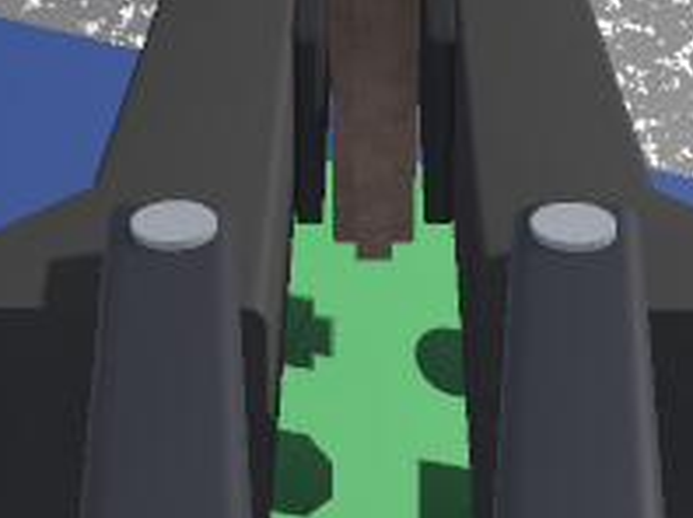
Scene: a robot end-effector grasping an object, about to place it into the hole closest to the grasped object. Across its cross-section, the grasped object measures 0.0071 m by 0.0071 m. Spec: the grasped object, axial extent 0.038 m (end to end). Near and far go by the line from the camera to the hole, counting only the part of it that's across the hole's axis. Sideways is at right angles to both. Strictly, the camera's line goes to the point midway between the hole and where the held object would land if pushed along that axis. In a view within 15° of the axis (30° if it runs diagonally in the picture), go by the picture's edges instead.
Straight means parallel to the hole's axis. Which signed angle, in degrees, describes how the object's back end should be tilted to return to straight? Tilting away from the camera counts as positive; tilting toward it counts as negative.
+9°

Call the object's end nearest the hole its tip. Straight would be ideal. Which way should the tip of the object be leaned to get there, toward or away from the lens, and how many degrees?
Toward the lens, 9°

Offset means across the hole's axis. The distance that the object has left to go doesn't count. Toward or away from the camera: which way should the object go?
Away from the camera

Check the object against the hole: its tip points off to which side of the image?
Right

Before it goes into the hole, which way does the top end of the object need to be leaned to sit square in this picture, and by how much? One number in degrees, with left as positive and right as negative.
-18°

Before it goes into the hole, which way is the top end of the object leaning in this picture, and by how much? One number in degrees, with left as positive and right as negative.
18°
